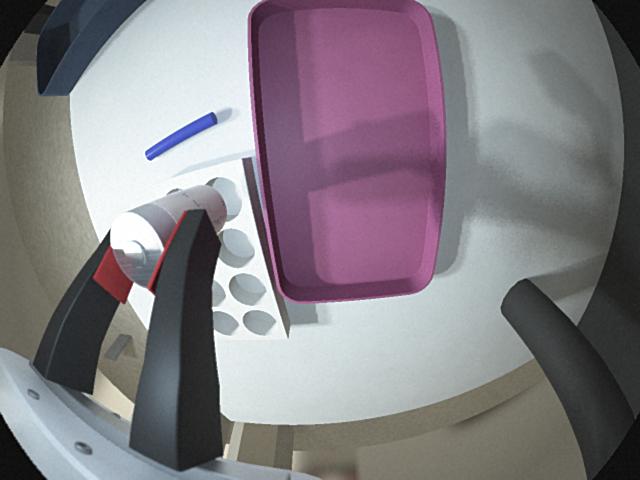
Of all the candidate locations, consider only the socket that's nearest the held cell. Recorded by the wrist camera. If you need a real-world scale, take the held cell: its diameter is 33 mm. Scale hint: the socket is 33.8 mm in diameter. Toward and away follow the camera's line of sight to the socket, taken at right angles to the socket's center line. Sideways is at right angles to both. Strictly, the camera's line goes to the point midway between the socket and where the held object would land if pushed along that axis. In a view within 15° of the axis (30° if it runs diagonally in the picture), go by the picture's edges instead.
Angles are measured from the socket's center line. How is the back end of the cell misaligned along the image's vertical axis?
Tilted up

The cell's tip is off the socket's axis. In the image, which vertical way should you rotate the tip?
Up

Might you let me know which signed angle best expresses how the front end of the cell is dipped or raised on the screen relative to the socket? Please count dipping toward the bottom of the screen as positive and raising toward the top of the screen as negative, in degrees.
+1.5°
